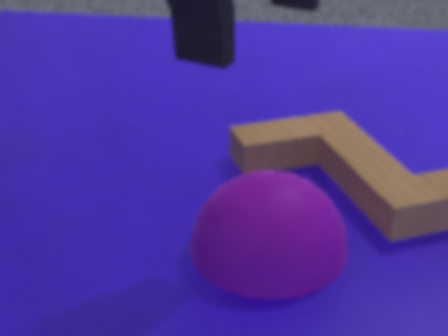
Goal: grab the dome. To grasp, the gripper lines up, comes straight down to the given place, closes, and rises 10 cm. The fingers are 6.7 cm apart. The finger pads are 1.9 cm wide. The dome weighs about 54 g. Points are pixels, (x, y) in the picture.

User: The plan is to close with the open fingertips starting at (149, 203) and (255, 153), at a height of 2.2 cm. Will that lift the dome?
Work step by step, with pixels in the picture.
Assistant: Way in: clear.
Between the pads: nothing. They close 0.3 cm to the side of it.
Answer: No.
